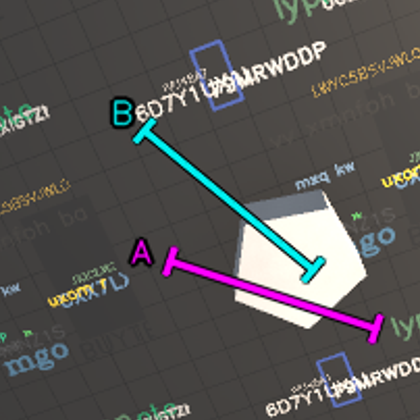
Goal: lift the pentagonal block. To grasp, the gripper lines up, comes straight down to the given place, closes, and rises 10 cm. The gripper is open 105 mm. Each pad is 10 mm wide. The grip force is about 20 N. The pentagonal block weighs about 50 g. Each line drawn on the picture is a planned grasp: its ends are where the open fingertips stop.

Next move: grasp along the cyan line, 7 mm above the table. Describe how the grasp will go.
A finger hits the pentagonal block on the way in.
